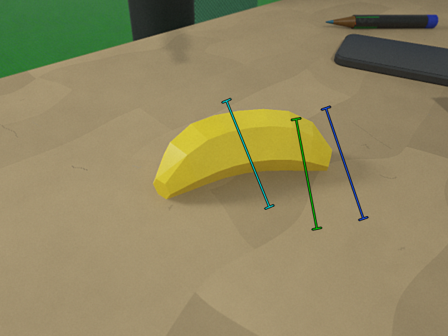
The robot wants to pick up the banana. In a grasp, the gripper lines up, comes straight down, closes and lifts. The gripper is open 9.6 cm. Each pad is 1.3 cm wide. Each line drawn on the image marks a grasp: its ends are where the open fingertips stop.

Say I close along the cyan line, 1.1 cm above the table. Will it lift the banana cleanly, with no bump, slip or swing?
Yes
